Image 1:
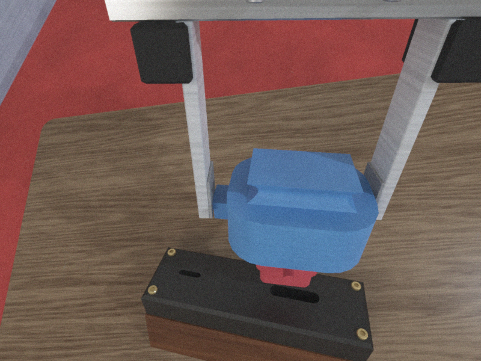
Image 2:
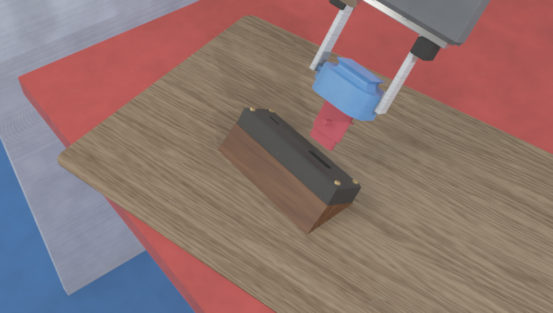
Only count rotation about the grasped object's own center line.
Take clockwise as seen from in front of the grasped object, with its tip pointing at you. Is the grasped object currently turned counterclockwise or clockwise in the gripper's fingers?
counterclockwise
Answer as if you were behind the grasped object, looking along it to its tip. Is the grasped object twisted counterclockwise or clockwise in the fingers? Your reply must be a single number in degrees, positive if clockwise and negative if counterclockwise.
7
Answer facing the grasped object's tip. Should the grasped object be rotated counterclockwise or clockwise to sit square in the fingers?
clockwise
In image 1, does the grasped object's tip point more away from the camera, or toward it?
away
